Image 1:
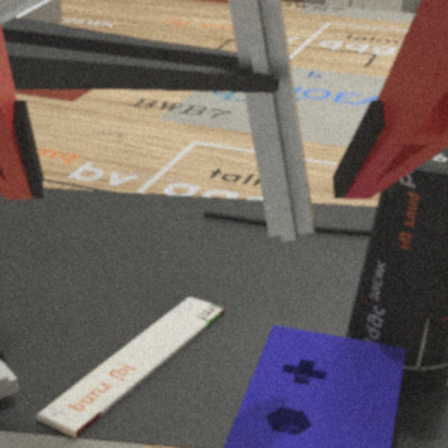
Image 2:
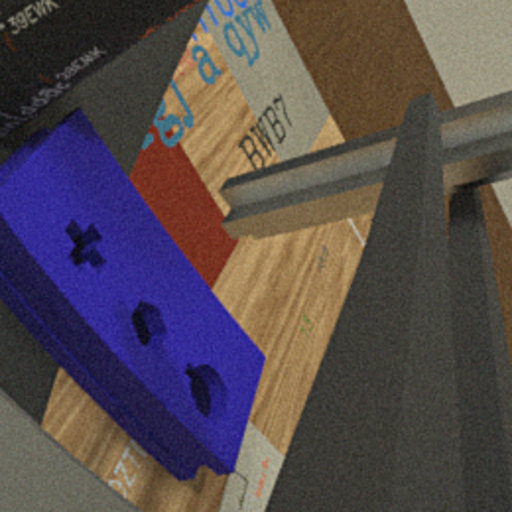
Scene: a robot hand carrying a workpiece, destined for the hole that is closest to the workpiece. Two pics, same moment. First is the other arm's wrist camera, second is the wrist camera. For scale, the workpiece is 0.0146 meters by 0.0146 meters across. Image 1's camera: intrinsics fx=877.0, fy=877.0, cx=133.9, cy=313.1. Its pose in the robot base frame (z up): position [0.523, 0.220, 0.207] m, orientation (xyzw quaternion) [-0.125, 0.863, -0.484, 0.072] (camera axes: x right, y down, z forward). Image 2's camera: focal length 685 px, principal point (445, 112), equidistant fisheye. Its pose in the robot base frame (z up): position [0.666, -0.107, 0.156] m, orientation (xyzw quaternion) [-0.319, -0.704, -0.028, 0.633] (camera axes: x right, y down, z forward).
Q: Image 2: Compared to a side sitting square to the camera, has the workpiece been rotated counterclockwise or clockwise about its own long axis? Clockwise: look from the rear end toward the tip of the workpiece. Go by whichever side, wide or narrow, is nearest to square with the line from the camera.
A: Counterclockwise
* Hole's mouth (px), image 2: (85, 246)
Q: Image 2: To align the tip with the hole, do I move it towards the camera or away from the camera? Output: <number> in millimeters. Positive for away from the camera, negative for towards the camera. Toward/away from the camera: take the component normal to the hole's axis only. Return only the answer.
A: 7
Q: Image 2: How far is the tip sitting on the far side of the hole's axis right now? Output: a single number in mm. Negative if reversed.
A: -7
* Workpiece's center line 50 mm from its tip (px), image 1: (267, 81)
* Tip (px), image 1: (292, 232)
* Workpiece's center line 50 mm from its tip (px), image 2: (435, 156)
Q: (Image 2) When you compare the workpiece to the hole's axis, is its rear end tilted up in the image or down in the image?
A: Down
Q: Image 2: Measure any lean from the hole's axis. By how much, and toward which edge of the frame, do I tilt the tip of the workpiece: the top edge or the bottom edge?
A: 4.2° toward the bottom edge
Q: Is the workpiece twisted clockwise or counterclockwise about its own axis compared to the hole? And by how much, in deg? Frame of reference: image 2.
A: Counterclockwise, 2.0 deg
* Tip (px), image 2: (241, 209)
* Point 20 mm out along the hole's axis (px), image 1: (309, 324)
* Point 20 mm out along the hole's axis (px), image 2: (136, 225)
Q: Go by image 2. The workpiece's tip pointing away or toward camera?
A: away
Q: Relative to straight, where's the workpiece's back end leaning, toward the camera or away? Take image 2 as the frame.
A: It's leaning toward the camera.
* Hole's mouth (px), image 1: (304, 371)
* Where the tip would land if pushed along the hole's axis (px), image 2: (76, 273)
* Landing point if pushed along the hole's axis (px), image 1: (278, 370)
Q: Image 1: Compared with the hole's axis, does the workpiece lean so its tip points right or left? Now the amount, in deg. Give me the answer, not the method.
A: Right, 13.8 deg
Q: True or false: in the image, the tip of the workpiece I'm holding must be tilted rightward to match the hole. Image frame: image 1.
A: False
